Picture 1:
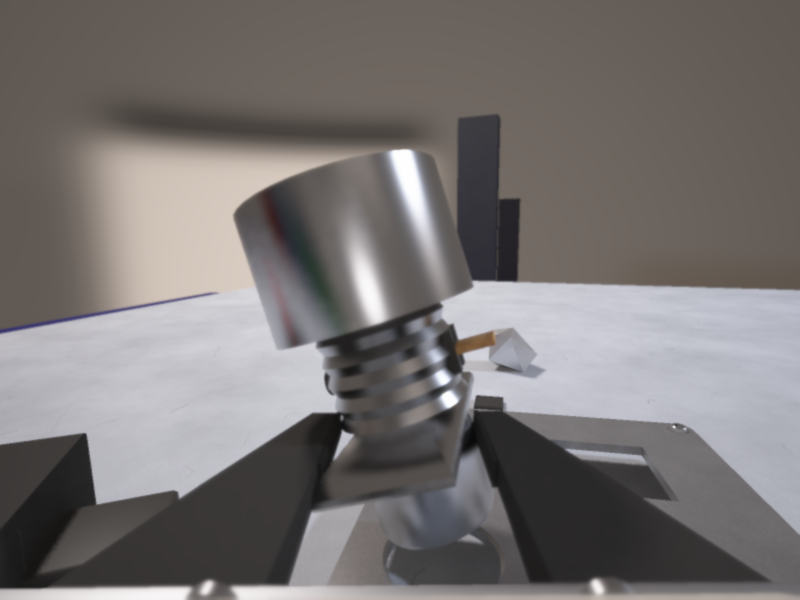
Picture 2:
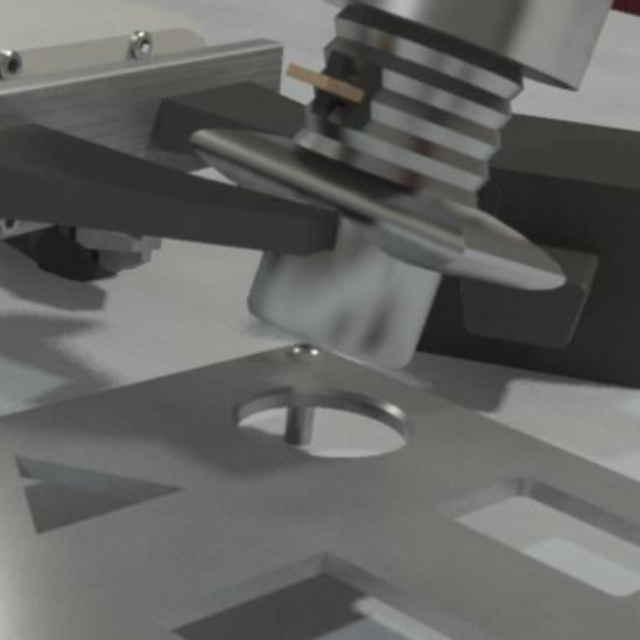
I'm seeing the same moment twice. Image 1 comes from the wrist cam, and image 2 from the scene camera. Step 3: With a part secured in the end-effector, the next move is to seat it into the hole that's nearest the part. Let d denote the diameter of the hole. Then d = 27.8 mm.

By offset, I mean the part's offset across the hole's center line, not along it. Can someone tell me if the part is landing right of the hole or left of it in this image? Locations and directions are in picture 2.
It's landing left of it.
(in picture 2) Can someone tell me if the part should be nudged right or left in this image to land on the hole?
It should be nudged right.
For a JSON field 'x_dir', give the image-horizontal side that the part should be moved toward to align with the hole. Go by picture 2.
right
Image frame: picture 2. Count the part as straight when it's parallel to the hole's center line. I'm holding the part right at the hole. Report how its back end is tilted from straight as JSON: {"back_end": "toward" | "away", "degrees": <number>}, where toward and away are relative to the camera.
{"back_end": "away", "degrees": 12}
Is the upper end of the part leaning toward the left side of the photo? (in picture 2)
No
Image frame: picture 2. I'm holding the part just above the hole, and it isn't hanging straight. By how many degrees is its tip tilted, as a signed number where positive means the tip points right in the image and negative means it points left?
-14°
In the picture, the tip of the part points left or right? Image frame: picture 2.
left
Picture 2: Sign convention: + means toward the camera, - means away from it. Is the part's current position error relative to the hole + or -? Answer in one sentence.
The error is -.
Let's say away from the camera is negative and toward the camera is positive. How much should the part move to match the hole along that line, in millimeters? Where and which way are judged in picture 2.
+2 mm
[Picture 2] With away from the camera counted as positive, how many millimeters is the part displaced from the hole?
2 mm
